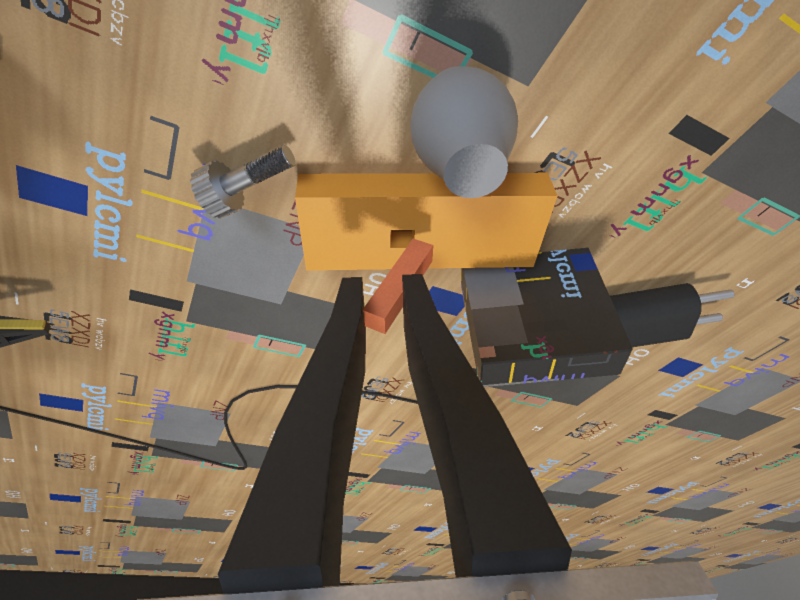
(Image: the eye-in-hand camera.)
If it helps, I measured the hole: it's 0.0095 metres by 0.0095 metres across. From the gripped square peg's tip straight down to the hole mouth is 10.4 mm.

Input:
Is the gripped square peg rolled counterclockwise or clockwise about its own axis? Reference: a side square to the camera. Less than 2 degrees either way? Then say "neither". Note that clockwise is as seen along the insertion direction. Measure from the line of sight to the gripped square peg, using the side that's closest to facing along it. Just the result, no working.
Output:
Counterclockwise

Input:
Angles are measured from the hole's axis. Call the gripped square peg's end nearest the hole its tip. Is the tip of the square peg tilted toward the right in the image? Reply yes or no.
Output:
yes

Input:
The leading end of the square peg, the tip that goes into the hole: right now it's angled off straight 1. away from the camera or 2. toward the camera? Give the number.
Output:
1

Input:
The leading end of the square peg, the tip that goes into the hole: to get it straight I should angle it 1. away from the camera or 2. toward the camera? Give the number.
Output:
2

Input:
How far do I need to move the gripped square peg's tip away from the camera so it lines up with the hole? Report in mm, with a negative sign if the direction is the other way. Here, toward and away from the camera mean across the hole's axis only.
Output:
3

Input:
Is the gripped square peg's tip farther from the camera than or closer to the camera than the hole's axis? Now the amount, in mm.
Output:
3 mm closer

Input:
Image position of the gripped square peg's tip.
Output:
[422, 249]

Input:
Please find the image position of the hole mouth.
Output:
[402, 239]

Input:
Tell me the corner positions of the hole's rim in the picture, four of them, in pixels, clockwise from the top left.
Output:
[390, 230], [415, 230], [413, 247], [390, 248]

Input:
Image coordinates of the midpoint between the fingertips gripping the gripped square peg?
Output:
[383, 302]

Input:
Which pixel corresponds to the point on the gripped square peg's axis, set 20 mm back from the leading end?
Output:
[399, 284]

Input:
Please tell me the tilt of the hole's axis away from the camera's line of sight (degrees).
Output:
43

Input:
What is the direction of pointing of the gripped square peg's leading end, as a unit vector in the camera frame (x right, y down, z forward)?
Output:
[0.44, -0.67, 0.59]

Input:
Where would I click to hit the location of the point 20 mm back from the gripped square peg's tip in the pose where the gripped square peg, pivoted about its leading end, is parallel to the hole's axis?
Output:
[427, 289]

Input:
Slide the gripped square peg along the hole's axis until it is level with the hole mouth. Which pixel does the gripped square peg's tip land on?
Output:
[420, 231]
